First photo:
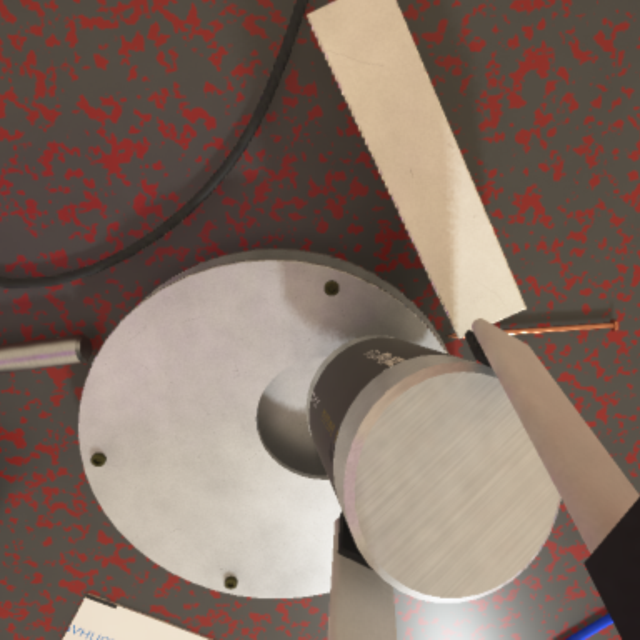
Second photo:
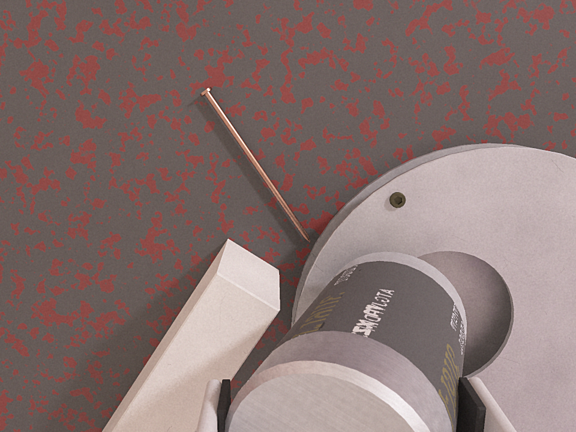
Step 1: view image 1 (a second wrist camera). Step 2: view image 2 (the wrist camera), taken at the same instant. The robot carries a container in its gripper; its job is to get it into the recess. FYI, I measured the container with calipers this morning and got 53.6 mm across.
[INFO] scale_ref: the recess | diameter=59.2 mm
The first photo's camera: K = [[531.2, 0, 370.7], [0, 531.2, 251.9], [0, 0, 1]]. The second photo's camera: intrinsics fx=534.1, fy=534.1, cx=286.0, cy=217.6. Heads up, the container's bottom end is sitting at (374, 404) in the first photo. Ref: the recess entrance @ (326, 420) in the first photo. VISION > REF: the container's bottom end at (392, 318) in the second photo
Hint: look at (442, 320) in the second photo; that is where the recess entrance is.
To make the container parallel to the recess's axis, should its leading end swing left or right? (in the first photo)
Right
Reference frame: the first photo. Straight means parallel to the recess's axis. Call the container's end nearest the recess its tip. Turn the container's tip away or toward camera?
toward
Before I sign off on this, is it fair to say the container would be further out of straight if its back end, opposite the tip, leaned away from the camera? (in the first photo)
No
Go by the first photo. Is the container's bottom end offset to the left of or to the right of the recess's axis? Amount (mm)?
20 mm right
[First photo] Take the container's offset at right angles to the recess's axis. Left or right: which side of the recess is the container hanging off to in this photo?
right
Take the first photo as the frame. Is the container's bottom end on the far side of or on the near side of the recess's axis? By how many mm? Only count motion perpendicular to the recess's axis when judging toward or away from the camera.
17 mm to the near side
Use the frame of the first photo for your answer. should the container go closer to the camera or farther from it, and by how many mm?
farther from the camera, 17 mm
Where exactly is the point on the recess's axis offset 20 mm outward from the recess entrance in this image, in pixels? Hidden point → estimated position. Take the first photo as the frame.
(324, 449)
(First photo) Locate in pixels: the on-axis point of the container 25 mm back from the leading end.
(390, 418)
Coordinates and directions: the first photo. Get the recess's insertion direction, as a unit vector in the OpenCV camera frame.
[-0.05, -0.26, 0.96]
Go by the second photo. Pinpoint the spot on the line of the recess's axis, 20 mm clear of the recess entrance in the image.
(458, 341)
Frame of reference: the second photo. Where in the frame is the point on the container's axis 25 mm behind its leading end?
(379, 347)
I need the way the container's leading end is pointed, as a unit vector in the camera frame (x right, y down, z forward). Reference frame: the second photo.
[0.35, -0.23, 0.91]
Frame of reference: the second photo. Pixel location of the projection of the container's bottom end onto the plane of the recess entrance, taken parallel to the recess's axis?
(383, 302)
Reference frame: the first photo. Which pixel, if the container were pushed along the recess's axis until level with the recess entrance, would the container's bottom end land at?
(372, 383)
